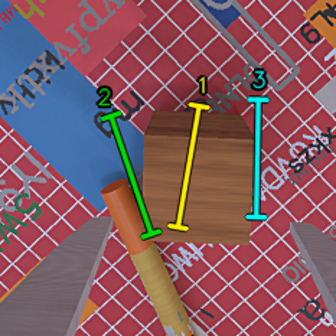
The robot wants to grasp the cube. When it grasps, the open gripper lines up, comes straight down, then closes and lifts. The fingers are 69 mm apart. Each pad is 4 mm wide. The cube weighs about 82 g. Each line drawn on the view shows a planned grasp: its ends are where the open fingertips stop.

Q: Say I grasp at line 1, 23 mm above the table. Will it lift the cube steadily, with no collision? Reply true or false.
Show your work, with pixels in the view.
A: Open fingertips: (178, 227) and (199, 106)
Way in: clear.
The fingers overlap it by 29 mm from their tips.
Width at the pads: 52 mm
Once gripped, the pads press on it about 5° from head-on.
Weight: about 82 g
Center of mass: (196, 170), 4 mm horizontally from the middle of where it's gripped
The pads can hold that.
Answer: true
